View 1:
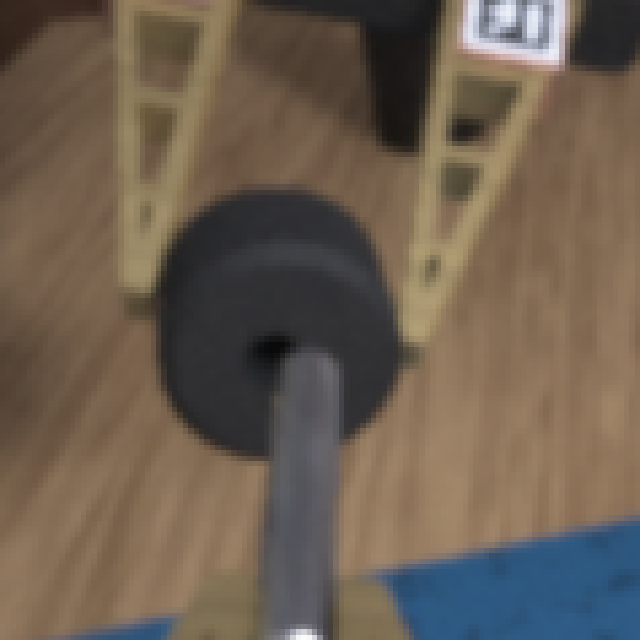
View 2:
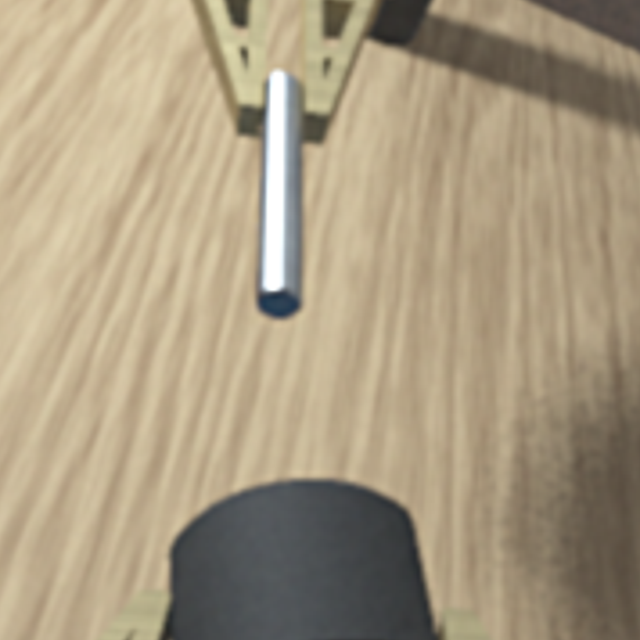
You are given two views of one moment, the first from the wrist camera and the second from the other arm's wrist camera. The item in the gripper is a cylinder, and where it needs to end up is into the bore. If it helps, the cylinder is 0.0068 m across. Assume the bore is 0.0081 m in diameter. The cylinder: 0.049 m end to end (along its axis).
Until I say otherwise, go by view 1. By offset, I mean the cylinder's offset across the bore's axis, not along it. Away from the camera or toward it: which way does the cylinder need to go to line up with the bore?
away

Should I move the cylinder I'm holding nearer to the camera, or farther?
I should move it farther.

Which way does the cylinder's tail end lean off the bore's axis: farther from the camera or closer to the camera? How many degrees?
closer, 1.3 deg

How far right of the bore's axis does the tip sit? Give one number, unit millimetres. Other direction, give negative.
3.9

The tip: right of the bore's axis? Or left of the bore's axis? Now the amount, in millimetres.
right, 3.9 mm

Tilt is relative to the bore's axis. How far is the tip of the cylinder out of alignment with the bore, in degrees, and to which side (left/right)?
6.5 degrees, right
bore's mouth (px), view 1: (273, 362)
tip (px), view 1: (309, 376)
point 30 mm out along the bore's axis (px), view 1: (290, 489)
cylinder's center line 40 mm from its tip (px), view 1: (294, 602)
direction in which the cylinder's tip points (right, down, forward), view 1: [-0.02, -0.42, 0.91]
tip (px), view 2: (279, 305)
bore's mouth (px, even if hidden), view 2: (300, 532)
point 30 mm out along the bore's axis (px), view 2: (278, 354)
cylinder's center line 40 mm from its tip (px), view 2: (282, 121)
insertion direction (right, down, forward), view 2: [0.14, 0.79, -0.60]
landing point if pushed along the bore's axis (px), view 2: (302, 480)
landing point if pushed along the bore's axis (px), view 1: (289, 268)
